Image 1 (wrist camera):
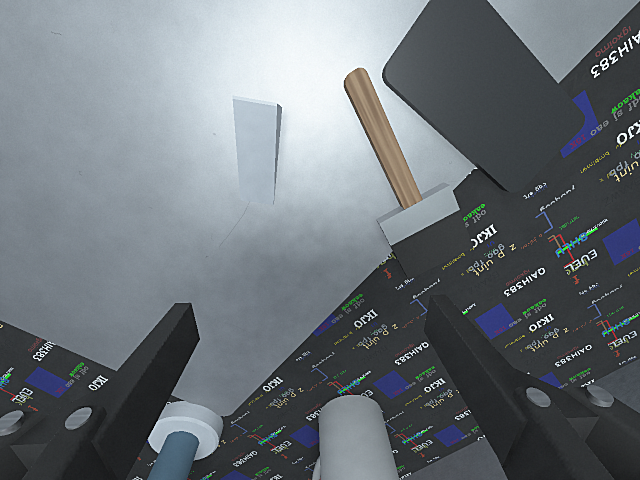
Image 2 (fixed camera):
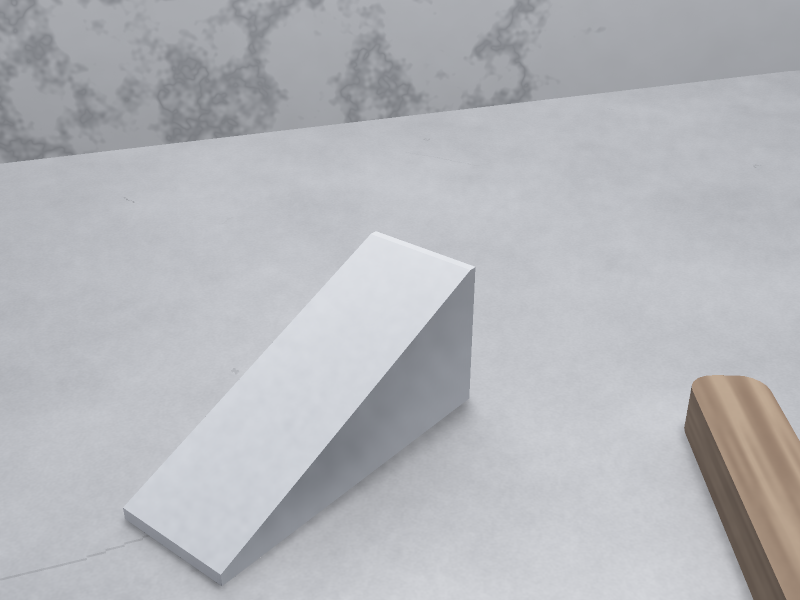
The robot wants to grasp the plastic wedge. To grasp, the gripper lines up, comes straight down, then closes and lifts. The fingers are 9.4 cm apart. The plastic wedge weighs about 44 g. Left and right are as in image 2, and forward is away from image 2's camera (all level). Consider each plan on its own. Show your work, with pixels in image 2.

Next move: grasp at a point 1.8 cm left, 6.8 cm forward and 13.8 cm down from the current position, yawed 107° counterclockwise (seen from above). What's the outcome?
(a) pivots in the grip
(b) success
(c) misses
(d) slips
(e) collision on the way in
Open fingertips: (197, 536) and (341, 295)
Their height above the table: 1.3 cm
Way in: clear.
The fingers overlap it by 2.1 cm from their tips.
They meet a corner or a slope.
That's too steep for friction to hold.
Answer: d

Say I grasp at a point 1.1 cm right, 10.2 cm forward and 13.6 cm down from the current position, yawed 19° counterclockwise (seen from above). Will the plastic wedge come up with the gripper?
Open fingertips: (232, 293) and (597, 331)
Their height above the table: 1.6 cm
Way in: clear.
The fingers overlap it by 2.1 cm from their tips.
They meet a corner or a slope.
That's too steep for friction to hold.
Answer: No.

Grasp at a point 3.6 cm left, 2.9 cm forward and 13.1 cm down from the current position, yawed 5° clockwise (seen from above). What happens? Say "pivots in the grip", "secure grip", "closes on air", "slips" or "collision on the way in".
Open fingertips: (6, 398) and (361, 593)
Their height above the table: 2.0 cm
Way in: clear.
Between the pads: nothing. They close 1.4 cm short of it.
Answer: closes on air
